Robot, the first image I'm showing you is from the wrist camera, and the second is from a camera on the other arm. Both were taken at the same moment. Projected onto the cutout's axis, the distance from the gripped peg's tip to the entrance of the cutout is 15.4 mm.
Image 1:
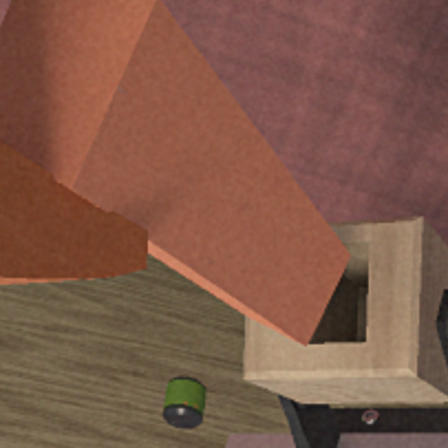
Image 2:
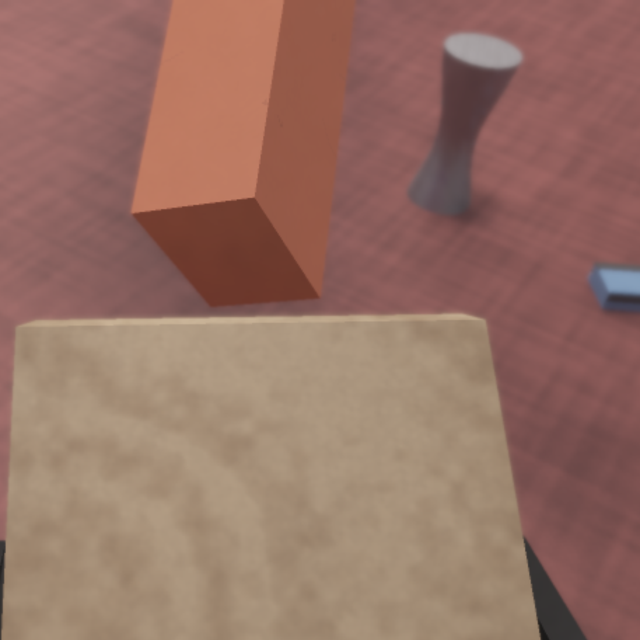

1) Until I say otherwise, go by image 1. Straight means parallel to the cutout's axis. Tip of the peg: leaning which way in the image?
Left
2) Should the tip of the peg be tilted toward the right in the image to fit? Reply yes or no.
yes
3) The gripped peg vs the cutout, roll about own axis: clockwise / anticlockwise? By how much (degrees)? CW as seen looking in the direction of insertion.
clockwise, 26.1°
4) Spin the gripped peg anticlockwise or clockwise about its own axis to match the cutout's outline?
anticlockwise
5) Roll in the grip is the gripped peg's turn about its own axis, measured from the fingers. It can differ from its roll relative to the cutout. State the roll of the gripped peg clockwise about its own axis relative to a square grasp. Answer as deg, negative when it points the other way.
25.5
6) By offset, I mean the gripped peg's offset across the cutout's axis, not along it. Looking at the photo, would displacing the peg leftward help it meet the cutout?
No
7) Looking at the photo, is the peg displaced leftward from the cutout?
Yes
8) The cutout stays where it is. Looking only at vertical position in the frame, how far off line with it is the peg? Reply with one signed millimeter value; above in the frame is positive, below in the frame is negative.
-2 mm
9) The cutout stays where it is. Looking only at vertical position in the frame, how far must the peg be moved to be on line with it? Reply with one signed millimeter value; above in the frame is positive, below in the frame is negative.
+2 mm
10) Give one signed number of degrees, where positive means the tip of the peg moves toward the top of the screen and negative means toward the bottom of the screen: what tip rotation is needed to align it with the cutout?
-4.1
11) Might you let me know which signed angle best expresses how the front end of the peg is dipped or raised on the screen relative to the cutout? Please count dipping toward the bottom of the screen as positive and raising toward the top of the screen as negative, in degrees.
-4.1°
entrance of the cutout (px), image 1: (335, 293)
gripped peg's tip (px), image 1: (299, 286)
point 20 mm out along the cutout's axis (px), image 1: (299, 267)
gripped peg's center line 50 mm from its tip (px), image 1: (227, 220)
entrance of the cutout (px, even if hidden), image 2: (254, 397)
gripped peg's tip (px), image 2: (230, 258)
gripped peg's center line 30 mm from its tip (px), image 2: (264, 35)
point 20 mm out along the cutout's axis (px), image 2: (244, 235)
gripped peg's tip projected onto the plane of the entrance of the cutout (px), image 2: (237, 387)
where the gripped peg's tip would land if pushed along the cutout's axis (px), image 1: (327, 305)
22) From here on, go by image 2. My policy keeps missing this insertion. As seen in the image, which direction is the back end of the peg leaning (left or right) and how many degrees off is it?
Right, 10.5 degrees
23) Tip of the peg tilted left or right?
Left
